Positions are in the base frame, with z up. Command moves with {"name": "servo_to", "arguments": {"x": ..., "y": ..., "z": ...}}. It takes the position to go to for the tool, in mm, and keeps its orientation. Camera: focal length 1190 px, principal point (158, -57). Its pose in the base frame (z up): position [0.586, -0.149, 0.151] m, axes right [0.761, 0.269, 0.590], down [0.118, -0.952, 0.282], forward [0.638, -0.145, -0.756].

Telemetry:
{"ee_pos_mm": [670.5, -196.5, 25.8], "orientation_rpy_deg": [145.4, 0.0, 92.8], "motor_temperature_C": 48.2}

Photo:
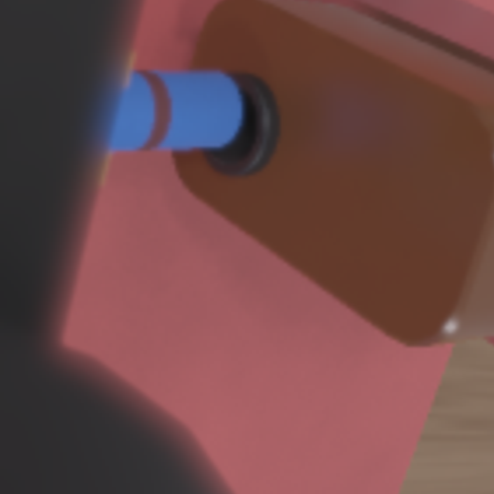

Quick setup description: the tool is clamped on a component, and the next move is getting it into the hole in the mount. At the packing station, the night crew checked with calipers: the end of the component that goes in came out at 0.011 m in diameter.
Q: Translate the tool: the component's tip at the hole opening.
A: {"name": "servo_to", "arguments": {"x": 676.7, "y": -199.9, "z": 23.0}}
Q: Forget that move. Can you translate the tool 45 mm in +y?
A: {"name": "servo_to", "arguments": {"x": 670.5, "y": -151.5, "z": 25.8}}
